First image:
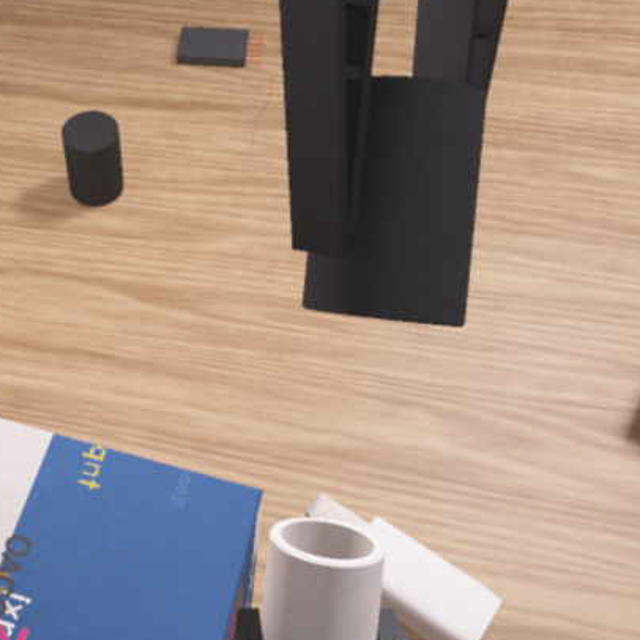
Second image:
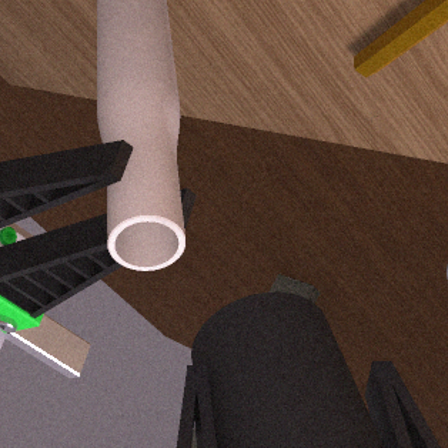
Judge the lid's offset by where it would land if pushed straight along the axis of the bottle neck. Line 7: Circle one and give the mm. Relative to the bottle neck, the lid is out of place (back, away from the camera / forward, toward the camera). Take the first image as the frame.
Back, away from the camera, 15.0 mm
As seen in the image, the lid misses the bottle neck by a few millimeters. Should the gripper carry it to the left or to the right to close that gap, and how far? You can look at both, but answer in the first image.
To the left, 3.6 mm
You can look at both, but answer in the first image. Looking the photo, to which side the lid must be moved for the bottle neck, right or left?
Left
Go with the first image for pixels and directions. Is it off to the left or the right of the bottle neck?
right
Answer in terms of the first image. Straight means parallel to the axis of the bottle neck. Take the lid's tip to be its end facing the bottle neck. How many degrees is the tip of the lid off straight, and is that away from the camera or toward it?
8.0°, toward the camera
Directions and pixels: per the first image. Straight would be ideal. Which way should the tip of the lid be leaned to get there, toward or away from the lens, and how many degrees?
Away from the lens, 8.0°
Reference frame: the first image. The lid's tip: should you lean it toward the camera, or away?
away
